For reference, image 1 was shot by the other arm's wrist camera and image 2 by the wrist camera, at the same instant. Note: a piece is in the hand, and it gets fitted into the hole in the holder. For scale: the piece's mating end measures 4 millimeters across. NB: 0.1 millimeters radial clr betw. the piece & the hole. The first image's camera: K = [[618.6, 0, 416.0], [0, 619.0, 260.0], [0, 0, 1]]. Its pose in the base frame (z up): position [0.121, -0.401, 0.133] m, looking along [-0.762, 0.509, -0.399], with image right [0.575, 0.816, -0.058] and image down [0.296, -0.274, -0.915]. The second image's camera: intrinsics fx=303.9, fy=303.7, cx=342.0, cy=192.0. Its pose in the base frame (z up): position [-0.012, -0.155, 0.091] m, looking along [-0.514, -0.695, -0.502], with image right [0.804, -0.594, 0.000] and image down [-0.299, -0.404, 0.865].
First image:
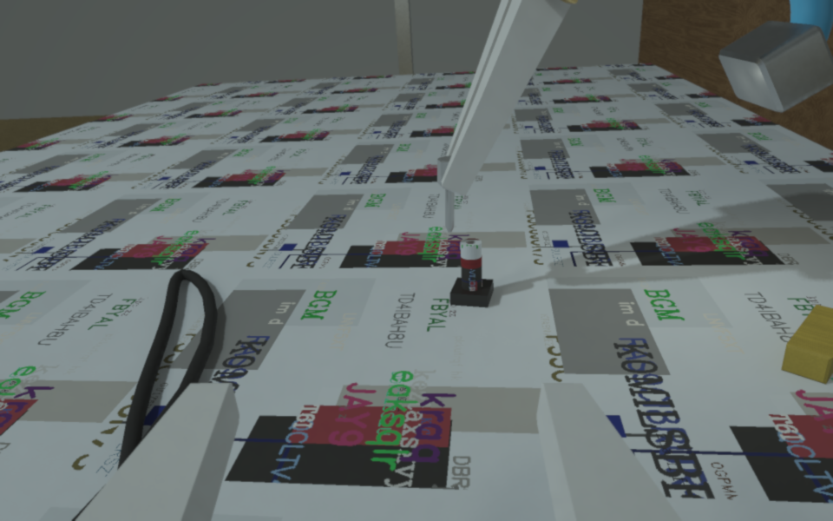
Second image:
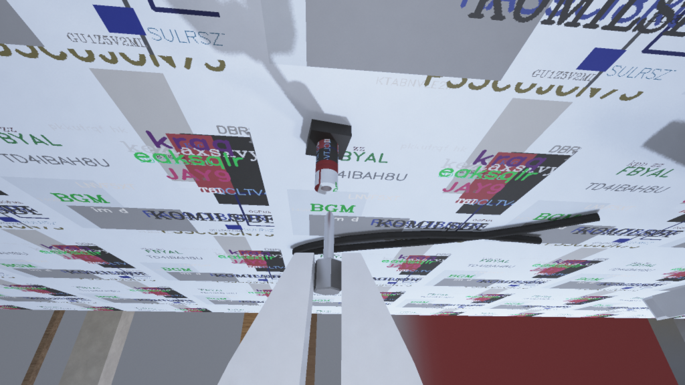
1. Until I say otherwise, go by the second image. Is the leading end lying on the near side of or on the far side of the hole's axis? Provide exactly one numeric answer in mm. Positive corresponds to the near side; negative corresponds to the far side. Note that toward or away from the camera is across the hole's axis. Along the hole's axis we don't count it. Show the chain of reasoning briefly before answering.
The second image: leading end at (329, 212), hole at (326, 188)
The first image: leading end at (449, 231), hole at (470, 242)
Let g be the gap along the axis, d the offset away from the second image's camera, and s the offset to the right in the second image
s ≈ 1.7 mm
In the second image it looks 9.9 mm out along the axis: 0.86 g + 0.51 d = 9.9
In the first image it looks -9.3 mm across the axis (right is positive): -1.0 d = -9.3
Solving: g = 6.0 mm, d = 9.3 mm
Answer: -9.3

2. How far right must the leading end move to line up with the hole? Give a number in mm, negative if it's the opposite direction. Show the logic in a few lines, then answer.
Leading end at (329, 212), hole at (326, 188)
Gap along the axis ≈ 6.0 mm
Pushed straight in, it lands at (330, 199)
Its miss has a component of 4.1 px right
Scale that way ≈ 2.38 px/mm
Offset = 4.1 / 2.38 = 1.7 mm
Answer: -1.7

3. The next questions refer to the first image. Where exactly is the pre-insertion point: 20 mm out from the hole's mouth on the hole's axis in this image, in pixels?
(469, 199)

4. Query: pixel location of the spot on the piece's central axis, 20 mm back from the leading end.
(449, 188)

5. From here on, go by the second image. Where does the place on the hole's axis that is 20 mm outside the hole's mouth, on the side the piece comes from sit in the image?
(324, 234)

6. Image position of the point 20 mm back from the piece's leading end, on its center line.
(328, 257)

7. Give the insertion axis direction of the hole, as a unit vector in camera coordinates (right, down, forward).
[0.00, -0.86, 0.50]

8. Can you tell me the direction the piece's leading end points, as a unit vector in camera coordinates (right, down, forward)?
[0.00, -0.85, 0.53]

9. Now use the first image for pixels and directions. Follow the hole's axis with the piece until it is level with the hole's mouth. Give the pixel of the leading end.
(450, 244)
